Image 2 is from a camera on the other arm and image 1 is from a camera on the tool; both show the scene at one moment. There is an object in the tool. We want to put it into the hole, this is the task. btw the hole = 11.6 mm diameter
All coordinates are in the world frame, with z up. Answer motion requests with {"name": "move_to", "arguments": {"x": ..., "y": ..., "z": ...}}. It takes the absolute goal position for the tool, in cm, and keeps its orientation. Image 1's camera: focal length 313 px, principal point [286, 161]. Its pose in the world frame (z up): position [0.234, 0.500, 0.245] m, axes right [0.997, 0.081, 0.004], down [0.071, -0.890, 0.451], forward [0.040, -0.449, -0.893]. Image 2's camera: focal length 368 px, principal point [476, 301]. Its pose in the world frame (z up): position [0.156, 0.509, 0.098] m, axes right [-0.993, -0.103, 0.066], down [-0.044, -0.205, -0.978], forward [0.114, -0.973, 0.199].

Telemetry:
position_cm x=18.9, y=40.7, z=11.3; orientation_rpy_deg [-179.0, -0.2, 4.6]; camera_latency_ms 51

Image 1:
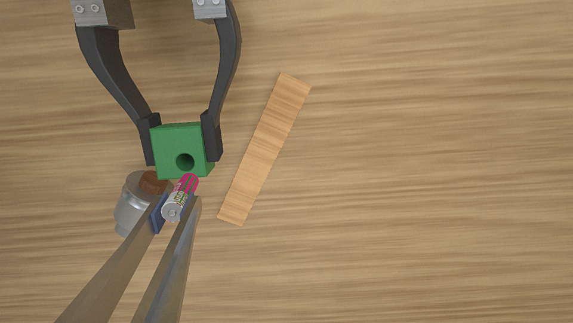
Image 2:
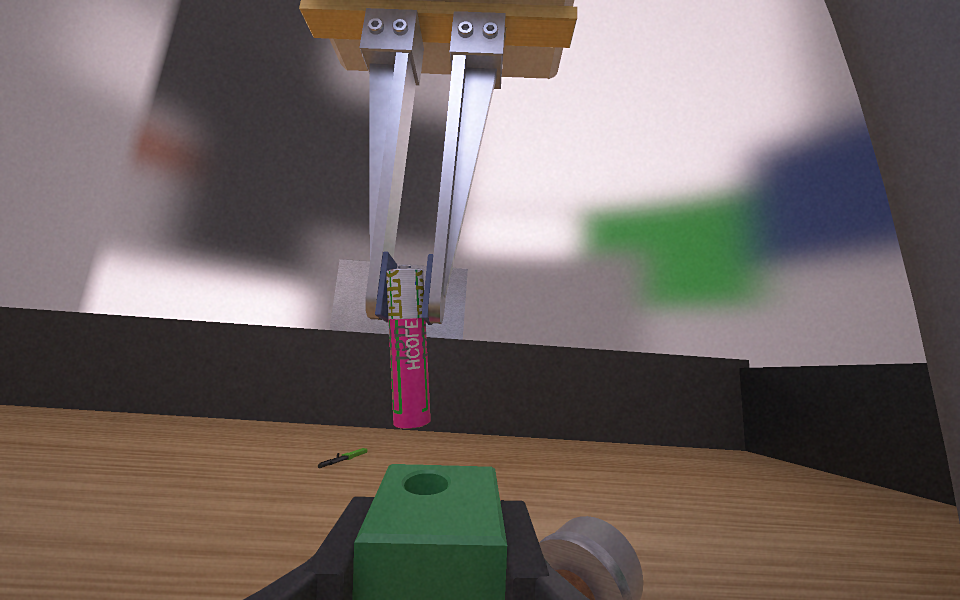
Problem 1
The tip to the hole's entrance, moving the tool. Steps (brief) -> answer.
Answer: Now at x=18.9, y=40.7, z=11.3
Move by x=-0.7, y=0.5, z=-1.4
x: 18.9 - 0.7 = 18.2
y: 40.7 + 0.5 = 41.2
z: 11.3 - 1.4 = 9.9
So: {"name": "move_to", "arguments": {"x": 18.2, "y": 41.2, "z": 9.9}}
